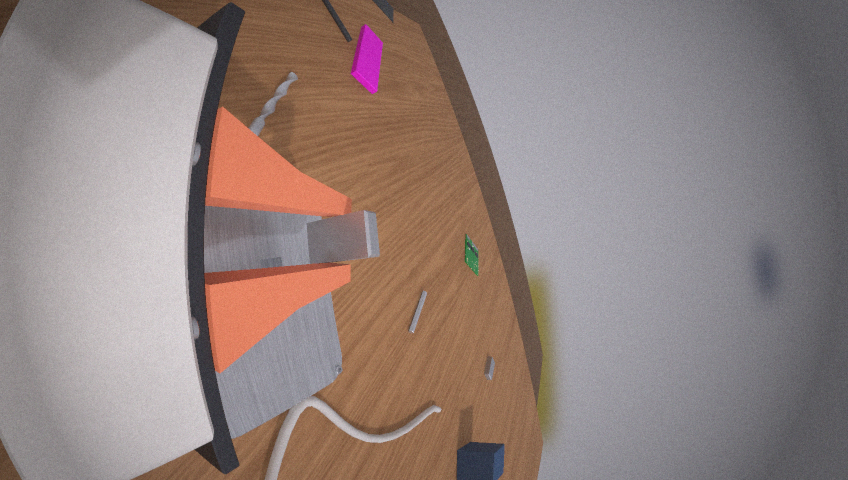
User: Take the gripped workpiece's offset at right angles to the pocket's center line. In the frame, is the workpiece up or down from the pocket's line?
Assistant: It's up from the line in the frame.

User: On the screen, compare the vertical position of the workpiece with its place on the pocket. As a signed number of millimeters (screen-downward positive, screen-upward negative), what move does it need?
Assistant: +14.9 mm

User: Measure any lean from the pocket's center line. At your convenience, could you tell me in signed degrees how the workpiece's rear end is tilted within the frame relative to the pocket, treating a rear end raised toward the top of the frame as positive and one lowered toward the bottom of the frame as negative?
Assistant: +3.2°

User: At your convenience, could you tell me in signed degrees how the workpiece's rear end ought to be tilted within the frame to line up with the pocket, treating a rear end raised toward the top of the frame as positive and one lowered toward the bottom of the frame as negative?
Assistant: -3.2°

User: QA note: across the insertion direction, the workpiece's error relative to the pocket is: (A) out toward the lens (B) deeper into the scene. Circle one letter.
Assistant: B

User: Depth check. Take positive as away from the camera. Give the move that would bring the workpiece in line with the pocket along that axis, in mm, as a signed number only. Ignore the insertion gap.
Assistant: -9.1

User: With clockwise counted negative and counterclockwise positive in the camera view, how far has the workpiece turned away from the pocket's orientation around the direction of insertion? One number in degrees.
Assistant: -5.5°

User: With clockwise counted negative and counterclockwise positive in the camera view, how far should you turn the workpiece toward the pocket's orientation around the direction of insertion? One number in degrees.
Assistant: +5.5°

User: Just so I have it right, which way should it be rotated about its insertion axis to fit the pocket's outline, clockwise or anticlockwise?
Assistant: Anticlockwise

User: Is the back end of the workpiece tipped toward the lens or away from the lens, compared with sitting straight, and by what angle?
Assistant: Away from the lens, 3.7°

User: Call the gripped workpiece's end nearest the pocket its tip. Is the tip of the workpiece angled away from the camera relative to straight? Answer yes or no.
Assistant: no
